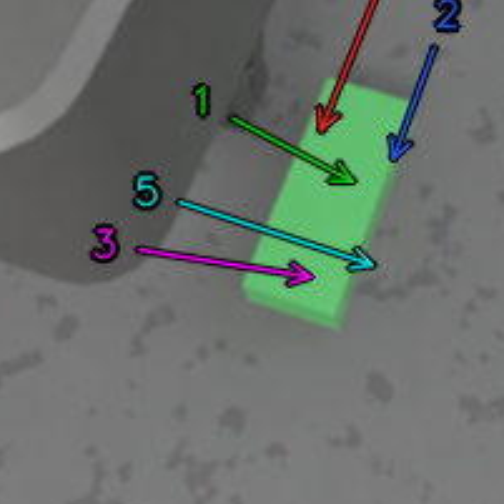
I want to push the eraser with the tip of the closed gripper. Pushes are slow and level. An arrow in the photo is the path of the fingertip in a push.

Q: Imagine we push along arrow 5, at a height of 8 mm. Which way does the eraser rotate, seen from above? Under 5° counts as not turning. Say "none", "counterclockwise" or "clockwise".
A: counterclockwise
